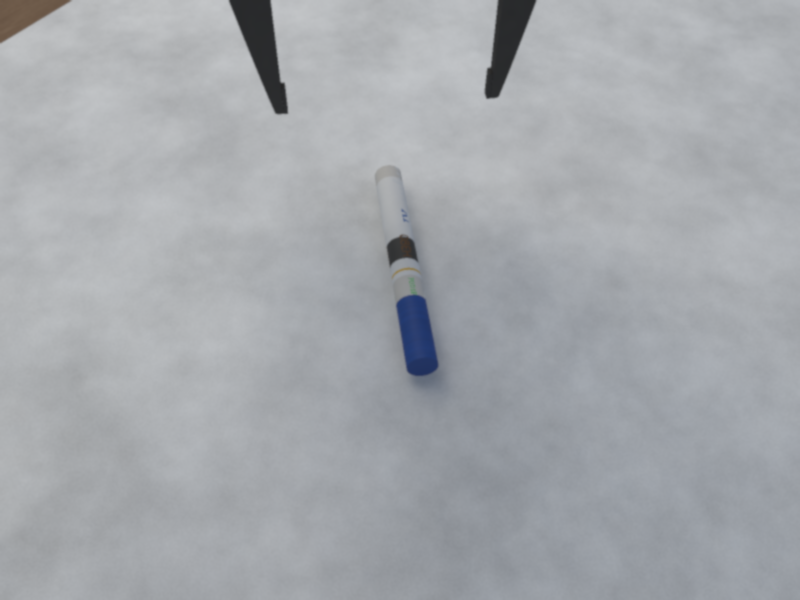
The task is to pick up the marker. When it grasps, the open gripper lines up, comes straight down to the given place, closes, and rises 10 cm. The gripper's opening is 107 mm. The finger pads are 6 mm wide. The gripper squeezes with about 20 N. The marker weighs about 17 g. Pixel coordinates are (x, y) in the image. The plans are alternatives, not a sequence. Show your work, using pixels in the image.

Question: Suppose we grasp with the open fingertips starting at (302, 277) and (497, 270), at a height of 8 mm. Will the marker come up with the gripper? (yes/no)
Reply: Way in: clear.
The fingers overlap it by 9 mm from their tips.
Width at the pads: 15 mm
Once gripped, the pads press on it head-on.
Weight: about 17 g
Center of mass: (403, 262), 8 mm horizontally from the middle of where it's gripped
The pads can hold that.
Answer: yes

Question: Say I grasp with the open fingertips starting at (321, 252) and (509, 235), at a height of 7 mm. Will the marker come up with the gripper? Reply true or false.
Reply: Way in: clear.
The fingers overlap it by 9 mm from their tips.
Width at the pads: 15 mm
Once gripped, the pads press on it about 5° from head-on.
Weight: about 17 g
Center of mass: (403, 262), 14 mm horizontally from the middle of where it's gripped
The pads can hold that.
Answer: true

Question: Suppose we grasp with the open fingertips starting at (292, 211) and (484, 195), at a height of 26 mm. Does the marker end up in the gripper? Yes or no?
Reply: Way in: clear.
Between the pads: nothing. They close 10 mm short of it.
Answer: No

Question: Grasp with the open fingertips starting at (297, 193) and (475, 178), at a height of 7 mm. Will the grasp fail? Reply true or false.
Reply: Way in: clear.
The fingers overlap it by 9 mm from their tips.
Width at the pads: 15 mm
Once gripped, the pads press on it head-on.
Weight: about 17 g
Center of mass: (403, 262), 62 mm horizontally from the middle of where it's gripped
The pads can hold that.
Answer: false

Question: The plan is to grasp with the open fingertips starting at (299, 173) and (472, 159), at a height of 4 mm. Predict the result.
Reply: Way in: clear.
Between the pads: nothing. They close 9 mm to the side of it.
Answer: The fingers miss it, and close on air.
